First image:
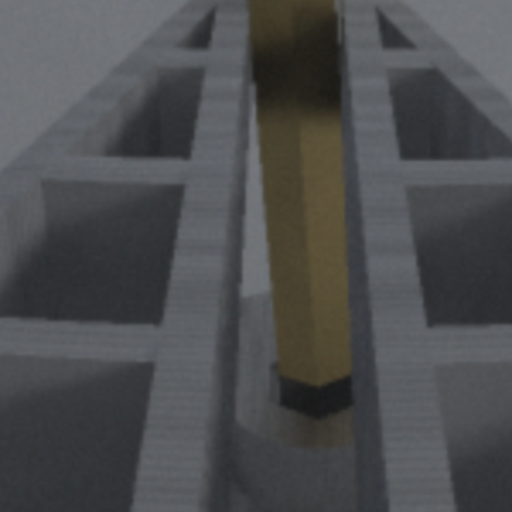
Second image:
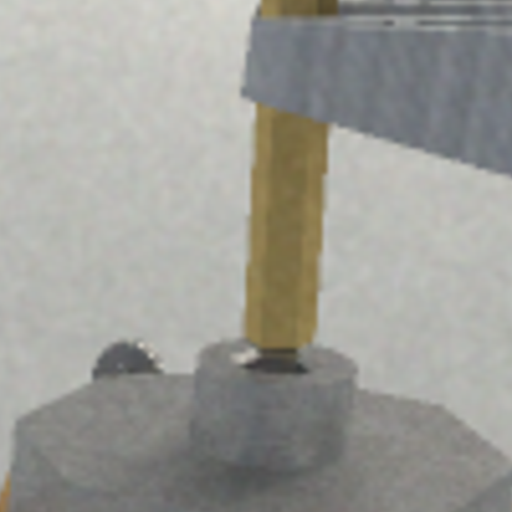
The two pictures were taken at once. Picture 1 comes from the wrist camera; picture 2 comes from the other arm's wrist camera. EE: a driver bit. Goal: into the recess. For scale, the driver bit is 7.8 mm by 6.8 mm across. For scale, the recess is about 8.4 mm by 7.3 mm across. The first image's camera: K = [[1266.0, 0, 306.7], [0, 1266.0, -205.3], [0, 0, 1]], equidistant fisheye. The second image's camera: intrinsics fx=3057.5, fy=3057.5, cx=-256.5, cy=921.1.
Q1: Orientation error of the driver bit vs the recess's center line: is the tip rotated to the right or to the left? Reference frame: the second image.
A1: Right

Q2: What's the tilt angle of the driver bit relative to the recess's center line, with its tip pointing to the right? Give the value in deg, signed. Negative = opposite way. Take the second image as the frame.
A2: 3

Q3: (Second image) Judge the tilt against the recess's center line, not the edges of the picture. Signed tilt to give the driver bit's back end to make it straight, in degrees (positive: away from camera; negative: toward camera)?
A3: +2°

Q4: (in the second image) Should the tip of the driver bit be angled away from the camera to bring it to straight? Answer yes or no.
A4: no

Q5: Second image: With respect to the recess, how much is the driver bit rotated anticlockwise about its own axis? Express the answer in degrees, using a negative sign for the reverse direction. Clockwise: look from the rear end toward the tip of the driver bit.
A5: 0
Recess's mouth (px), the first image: [318, 382]
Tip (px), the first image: [317, 363]
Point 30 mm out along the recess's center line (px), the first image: [312, 97]
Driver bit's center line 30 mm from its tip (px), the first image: [296, 64]
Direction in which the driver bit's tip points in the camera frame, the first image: [0.06, 0.97, 0.22]
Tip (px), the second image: [279, 341]
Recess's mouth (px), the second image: [277, 361]
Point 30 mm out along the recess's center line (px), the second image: [308, 83]
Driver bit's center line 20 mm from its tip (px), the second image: [289, 159]
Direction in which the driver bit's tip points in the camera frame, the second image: [0.03, 0.87, 0.48]
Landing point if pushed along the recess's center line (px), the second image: [276, 361]
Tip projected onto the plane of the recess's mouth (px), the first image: [318, 382]

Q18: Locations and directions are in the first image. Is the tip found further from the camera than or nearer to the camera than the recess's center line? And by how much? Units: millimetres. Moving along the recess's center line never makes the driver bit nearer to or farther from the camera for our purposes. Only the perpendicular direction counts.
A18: 0.0 mm

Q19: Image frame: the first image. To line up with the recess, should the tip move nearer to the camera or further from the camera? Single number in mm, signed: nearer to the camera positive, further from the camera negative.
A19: 0.0
